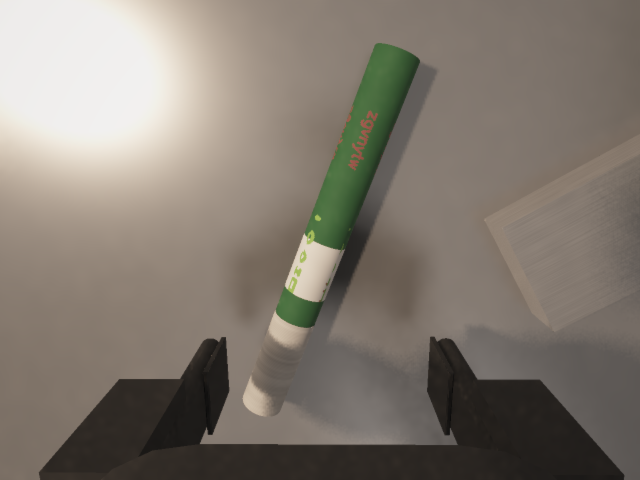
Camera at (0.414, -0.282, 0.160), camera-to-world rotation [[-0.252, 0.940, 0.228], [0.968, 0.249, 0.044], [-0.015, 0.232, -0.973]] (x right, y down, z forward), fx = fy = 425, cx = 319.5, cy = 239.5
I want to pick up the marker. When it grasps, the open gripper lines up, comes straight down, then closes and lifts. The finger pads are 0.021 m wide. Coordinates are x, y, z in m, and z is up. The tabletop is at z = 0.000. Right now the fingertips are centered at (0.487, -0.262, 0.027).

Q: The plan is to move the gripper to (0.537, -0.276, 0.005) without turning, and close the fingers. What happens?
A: The fingers miss it, and close on air.
